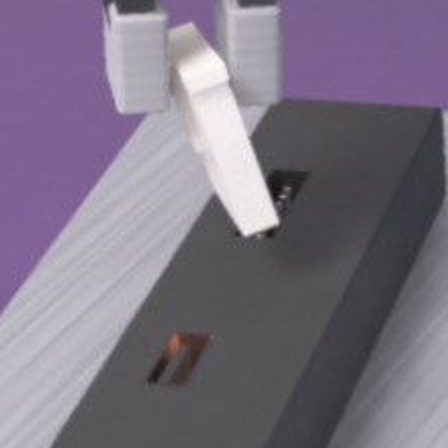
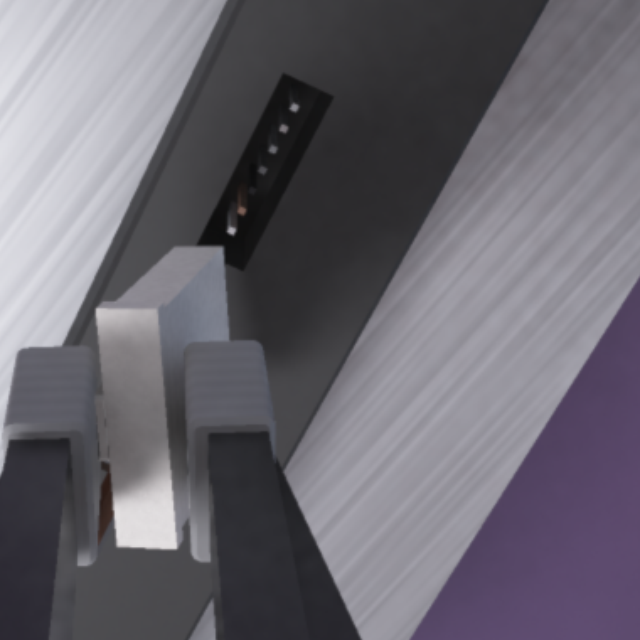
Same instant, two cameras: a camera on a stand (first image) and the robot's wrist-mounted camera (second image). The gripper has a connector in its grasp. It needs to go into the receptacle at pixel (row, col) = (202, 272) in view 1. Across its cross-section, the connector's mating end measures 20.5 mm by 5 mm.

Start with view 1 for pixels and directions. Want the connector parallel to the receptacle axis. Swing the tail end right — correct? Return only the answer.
yes

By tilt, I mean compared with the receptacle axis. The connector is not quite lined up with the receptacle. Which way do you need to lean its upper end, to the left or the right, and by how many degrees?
To the right, 13°

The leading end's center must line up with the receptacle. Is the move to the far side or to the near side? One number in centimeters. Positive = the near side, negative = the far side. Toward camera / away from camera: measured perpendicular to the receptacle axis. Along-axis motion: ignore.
-1.60

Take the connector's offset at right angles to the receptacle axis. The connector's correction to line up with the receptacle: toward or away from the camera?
Away

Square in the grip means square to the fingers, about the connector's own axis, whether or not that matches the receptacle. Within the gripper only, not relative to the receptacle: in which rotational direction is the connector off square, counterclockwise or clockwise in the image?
Counterclockwise

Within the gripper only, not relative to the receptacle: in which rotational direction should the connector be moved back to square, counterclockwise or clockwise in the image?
Clockwise

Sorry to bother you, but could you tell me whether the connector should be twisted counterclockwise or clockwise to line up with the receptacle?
Clockwise

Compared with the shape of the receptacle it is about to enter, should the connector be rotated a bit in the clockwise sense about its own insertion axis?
Yes

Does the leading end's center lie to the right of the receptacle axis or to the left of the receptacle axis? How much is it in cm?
0.38 cm left

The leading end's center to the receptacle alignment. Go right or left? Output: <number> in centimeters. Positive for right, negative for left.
0.38

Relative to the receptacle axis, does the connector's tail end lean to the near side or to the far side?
far side

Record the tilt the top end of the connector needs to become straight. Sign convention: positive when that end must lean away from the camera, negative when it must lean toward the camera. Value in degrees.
-5°
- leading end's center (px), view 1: (246, 206)
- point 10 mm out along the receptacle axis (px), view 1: (266, 142)
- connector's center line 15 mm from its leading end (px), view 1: (211, 111)
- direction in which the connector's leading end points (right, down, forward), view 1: [0.24, 0.84, 0.49]
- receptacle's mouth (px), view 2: (262, 174)
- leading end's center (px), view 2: (206, 342)
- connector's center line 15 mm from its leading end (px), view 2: (166, 393)
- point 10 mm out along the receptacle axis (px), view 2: (262, 207)
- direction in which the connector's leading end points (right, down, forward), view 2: [0.26, -0.24, 0.93]
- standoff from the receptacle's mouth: 0.81 cm
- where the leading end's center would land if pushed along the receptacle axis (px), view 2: (209, 311)
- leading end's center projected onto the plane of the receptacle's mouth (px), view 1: (251, 257)

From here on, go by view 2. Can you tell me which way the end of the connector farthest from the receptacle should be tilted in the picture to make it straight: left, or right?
Right

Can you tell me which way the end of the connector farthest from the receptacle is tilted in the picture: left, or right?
Left

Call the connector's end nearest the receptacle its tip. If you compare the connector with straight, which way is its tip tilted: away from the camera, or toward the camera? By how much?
Away from the camera, 6 degrees

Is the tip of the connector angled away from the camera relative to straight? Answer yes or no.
yes
